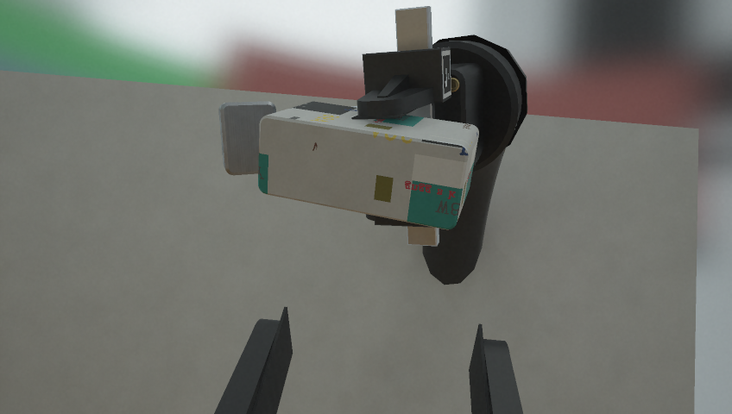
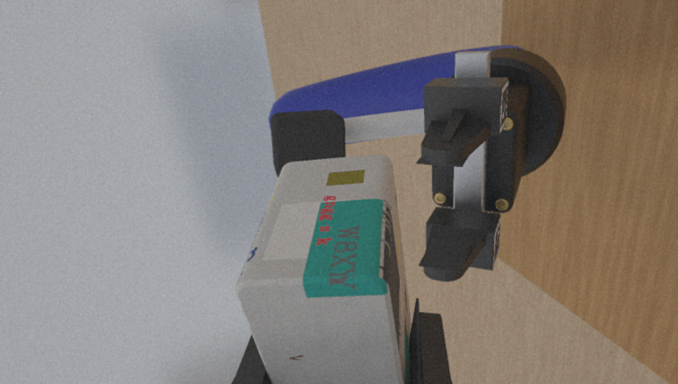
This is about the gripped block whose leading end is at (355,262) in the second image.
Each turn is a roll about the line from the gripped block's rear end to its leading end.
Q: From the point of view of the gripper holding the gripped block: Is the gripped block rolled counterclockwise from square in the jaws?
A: yes
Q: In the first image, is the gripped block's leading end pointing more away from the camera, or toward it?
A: toward
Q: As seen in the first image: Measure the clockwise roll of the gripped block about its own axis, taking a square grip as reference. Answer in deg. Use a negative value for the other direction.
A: 10.3
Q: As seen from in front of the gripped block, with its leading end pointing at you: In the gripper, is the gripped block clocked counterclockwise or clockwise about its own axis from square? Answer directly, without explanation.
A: clockwise
